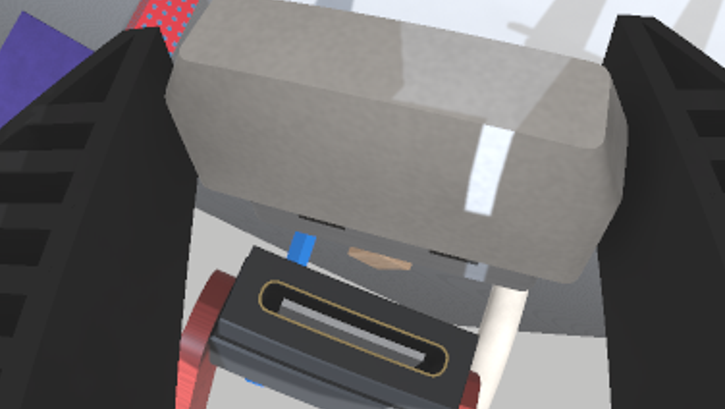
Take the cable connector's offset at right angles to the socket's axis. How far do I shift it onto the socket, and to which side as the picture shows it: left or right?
4 mm to the right
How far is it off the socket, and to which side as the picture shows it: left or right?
4 mm to the left
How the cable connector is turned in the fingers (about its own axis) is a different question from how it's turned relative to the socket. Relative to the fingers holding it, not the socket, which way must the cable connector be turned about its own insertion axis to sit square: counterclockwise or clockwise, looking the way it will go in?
Counterclockwise
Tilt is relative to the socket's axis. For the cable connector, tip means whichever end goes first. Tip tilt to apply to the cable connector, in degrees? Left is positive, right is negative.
+14°
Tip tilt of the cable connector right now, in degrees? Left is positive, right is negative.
-14°
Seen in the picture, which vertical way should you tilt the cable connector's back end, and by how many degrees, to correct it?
Down, 6°
